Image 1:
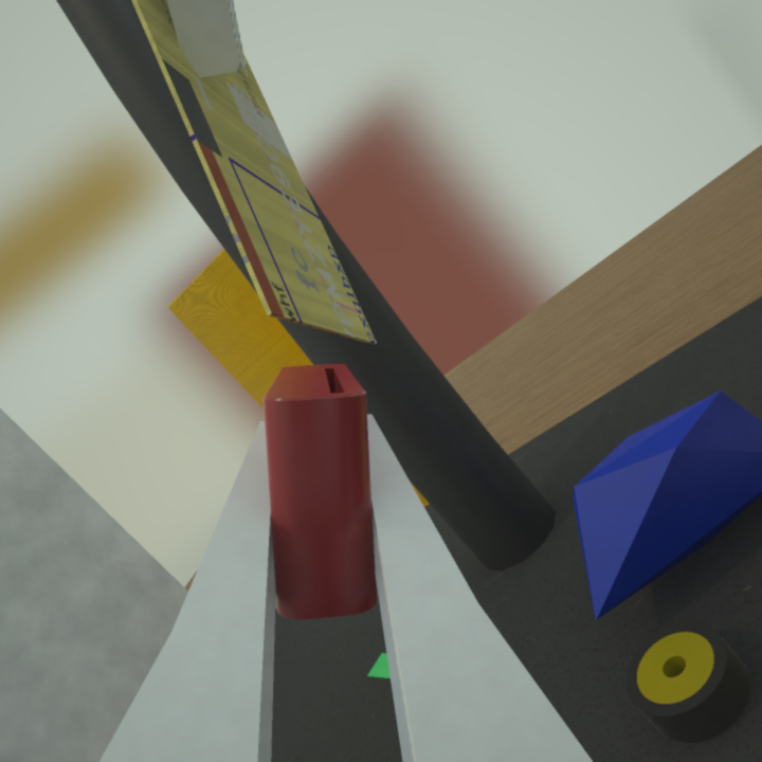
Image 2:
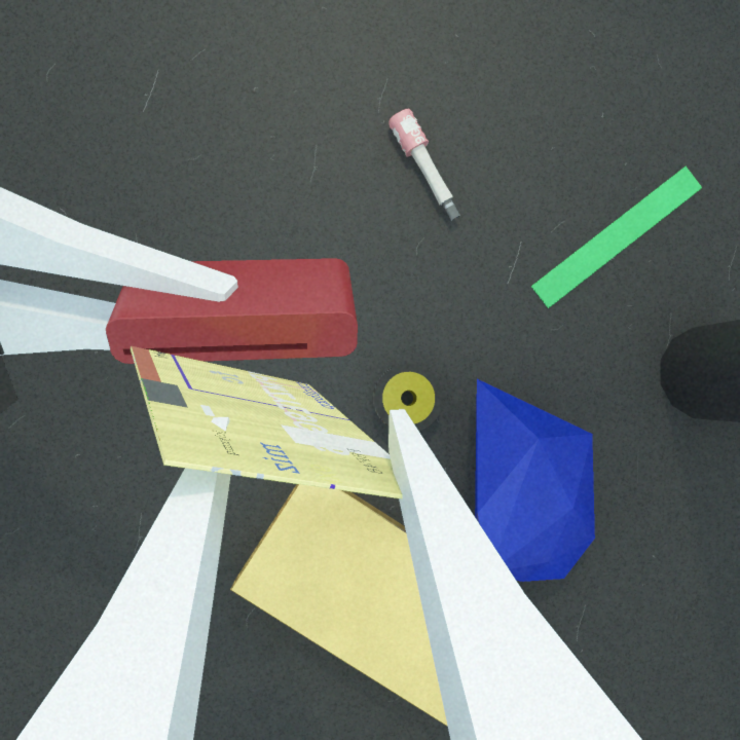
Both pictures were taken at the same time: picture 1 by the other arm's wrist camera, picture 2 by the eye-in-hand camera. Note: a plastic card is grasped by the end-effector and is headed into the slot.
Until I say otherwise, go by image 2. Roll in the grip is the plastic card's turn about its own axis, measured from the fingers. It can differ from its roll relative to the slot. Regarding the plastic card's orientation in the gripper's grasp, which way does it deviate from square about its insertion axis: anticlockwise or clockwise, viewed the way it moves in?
Clockwise
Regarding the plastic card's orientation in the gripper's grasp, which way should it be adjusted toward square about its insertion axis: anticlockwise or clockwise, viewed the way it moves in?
Anticlockwise
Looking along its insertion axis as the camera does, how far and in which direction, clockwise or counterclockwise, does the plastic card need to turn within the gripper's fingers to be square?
It needs to turn 19.2° counterclockwise in the fingers.
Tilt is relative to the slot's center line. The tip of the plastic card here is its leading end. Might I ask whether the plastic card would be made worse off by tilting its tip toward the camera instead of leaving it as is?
No
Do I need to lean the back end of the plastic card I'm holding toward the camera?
No.
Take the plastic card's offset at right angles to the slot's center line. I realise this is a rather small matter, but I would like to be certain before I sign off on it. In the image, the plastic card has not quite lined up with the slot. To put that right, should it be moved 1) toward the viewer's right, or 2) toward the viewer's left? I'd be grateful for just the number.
2
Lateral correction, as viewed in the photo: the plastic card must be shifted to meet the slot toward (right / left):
Left
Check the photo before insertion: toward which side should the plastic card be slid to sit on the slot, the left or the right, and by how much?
The left, 3.2 mm
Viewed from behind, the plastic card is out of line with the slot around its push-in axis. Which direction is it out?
Clockwise
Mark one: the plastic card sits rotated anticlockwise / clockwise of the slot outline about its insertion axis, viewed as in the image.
clockwise
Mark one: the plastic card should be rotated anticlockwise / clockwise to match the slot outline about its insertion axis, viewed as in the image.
anticlockwise
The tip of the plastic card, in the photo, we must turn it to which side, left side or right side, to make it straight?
right
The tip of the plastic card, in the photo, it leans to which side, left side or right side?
left
